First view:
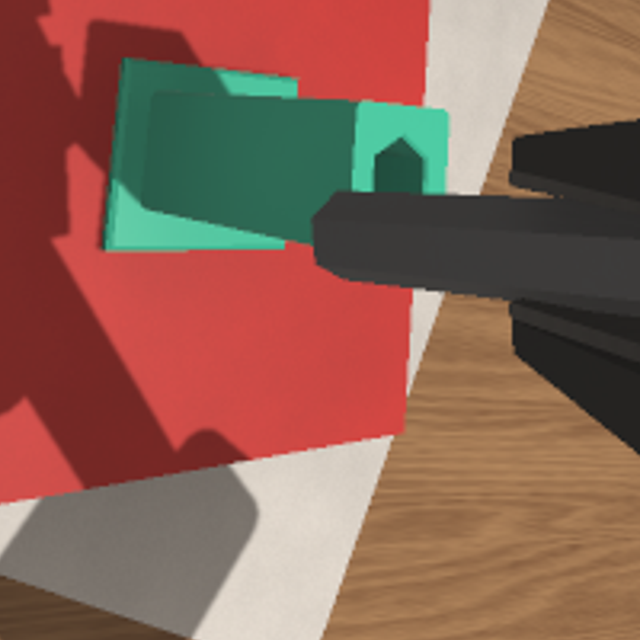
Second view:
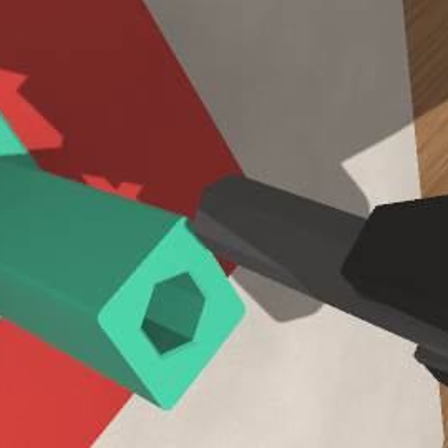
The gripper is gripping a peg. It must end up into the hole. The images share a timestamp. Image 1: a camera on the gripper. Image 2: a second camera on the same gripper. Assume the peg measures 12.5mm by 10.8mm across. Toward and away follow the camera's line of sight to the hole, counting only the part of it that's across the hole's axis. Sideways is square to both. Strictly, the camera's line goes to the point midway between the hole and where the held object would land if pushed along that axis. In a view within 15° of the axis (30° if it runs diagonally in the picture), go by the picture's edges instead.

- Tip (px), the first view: (339, 235)
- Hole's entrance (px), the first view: (401, 178)
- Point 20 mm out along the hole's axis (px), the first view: (505, 192)
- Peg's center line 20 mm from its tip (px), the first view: (448, 243)
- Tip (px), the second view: (220, 212)
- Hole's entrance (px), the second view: (176, 313)
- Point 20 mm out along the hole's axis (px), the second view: (272, 356)
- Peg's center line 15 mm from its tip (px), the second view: (295, 241)
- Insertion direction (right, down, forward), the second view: [-0.63, -0.07, 0.77]
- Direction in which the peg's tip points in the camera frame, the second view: [-0.65, -0.14, 0.74]
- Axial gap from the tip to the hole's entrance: 0.0022 m
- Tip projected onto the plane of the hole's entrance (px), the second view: (210, 209)
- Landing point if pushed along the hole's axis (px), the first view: (328, 233)
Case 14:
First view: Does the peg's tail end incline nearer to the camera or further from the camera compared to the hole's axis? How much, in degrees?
Further, 1°
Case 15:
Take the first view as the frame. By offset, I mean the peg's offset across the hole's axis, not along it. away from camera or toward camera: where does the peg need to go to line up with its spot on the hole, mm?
away from camera, 13.3 mm
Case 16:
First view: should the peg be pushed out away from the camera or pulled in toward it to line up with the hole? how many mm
pushed out away from the camera, 13.3 mm
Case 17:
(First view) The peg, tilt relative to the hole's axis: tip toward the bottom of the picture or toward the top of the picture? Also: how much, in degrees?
Down, 5°
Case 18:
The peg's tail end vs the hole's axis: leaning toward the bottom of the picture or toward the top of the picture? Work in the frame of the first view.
Up
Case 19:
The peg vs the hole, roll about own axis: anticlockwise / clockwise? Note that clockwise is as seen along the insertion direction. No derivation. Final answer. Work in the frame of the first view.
Anticlockwise
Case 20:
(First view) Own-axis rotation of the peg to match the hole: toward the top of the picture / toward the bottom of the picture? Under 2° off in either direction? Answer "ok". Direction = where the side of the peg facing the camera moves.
Up
